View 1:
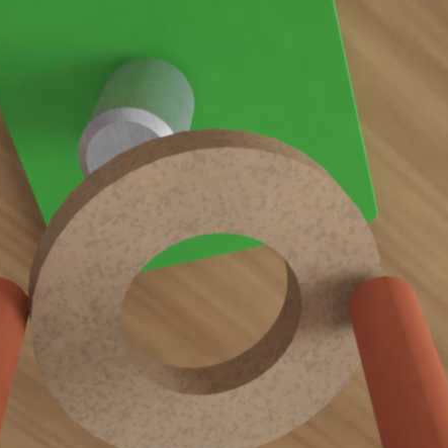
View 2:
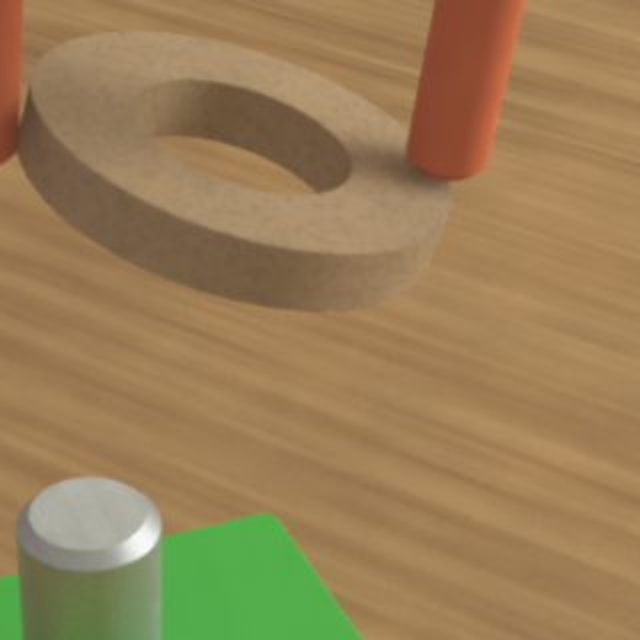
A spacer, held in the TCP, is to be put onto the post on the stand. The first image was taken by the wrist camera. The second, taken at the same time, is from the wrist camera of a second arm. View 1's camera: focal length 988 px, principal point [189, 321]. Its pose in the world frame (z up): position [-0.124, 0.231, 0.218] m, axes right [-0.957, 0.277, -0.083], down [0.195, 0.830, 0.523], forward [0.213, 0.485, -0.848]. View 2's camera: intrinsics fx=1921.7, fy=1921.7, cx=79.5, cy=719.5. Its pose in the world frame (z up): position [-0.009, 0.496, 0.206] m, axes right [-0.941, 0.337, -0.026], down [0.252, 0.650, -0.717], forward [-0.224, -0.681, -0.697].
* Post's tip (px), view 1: [128, 161]
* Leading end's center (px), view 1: [201, 292]
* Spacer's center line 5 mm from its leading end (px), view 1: [207, 308]
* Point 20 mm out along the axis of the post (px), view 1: [112, 204]
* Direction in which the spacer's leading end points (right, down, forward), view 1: [-0.19, -0.50, 0.84]
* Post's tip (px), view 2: [87, 513]
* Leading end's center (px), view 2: [224, 192]
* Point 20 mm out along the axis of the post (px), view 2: [84, 393]
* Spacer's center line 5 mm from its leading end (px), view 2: [237, 155]
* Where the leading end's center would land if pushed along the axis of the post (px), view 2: [215, 508]
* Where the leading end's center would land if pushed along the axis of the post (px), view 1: [219, 168]

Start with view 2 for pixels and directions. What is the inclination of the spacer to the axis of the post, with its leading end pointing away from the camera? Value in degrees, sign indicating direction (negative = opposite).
-2.3

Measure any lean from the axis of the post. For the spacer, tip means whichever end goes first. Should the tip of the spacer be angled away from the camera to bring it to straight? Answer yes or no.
yes

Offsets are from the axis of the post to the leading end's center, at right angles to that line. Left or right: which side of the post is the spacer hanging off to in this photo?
right

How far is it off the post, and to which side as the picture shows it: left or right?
17.8 mm to the right

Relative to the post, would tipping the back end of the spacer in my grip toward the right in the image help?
No

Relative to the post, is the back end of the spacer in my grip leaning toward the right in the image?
Yes

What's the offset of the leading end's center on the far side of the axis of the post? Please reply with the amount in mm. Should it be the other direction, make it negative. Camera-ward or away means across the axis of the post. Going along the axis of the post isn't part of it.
0.8

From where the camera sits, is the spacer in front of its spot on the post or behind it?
behind
